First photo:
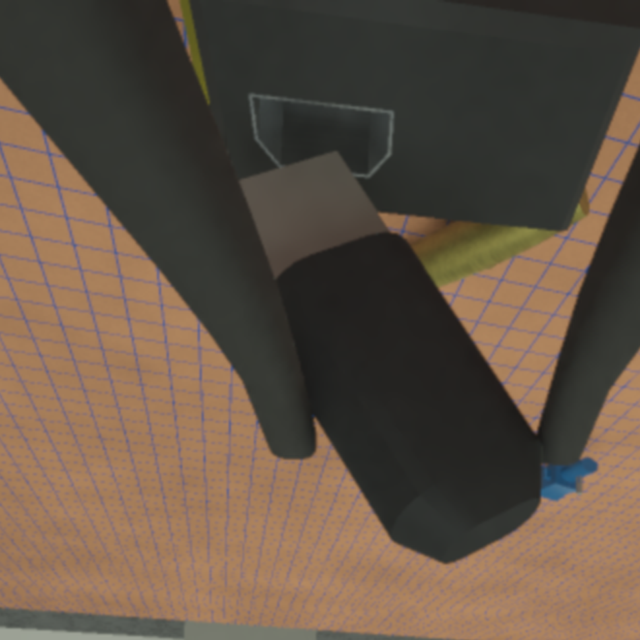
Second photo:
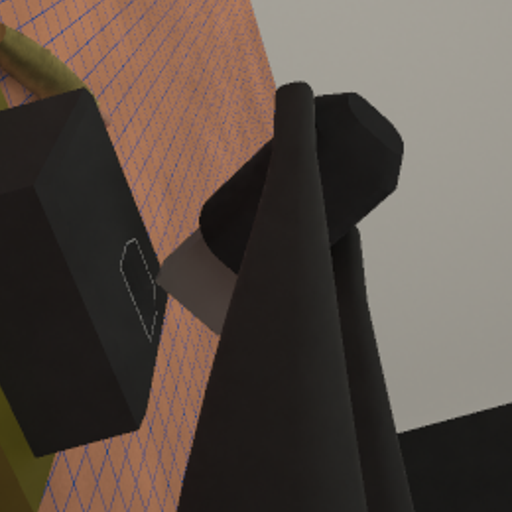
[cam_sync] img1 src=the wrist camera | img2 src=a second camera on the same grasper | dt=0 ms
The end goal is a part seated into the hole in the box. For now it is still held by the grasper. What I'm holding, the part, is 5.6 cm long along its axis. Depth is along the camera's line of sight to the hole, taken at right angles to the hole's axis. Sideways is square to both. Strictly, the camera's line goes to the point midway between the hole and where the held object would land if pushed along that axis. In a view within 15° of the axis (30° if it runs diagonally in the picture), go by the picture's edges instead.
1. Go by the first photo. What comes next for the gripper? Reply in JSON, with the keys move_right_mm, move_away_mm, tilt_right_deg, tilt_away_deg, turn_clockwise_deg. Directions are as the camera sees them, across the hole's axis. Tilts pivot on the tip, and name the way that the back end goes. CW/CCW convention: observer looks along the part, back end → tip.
{"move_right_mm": 5.8, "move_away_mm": -1.4, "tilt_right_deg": -31, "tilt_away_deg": 9, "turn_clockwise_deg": -6}
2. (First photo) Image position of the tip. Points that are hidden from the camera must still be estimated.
(278, 200)
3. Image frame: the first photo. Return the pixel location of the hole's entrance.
(323, 139)
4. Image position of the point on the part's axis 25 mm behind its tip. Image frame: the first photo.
(370, 343)
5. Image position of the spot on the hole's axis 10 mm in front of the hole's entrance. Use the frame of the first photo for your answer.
(320, 204)
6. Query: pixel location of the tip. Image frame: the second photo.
(192, 291)
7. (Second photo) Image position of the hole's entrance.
(140, 283)
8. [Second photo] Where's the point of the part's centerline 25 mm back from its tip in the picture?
(271, 219)
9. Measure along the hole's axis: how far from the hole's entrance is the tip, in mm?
9.4 mm
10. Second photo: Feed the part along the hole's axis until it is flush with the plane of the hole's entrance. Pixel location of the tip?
(150, 302)
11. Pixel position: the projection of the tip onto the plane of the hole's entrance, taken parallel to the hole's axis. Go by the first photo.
(281, 139)
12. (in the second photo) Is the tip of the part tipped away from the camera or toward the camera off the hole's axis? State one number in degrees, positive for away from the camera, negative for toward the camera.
25.0
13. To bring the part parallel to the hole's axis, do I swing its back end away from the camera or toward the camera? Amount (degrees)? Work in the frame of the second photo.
25.0° away
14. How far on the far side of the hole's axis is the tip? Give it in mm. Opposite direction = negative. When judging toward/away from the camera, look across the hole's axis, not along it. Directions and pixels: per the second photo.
4.4
